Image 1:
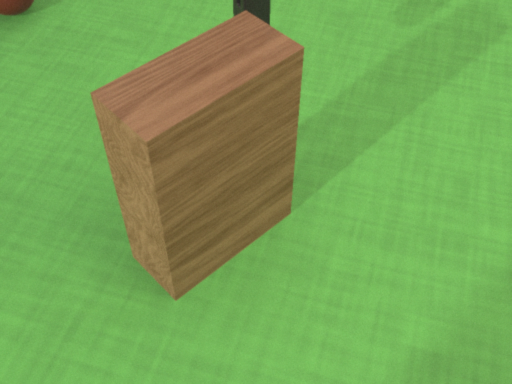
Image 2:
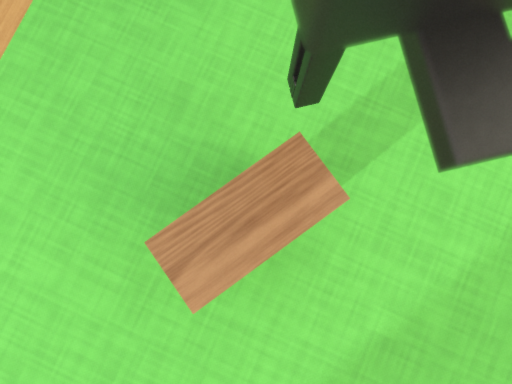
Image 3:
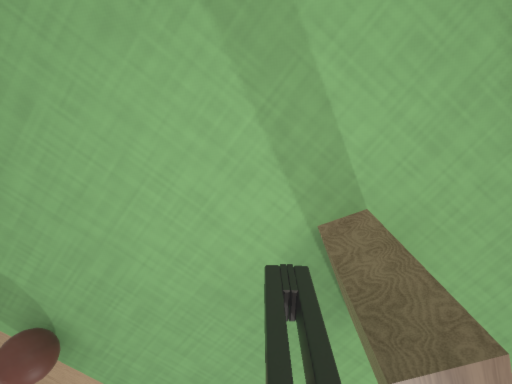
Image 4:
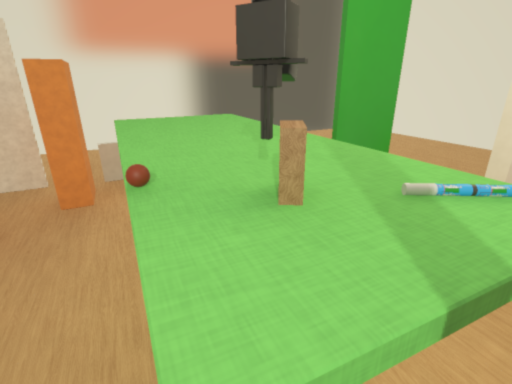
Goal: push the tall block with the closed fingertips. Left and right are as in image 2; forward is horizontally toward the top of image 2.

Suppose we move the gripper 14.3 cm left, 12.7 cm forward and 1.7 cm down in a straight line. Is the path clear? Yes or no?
Yes
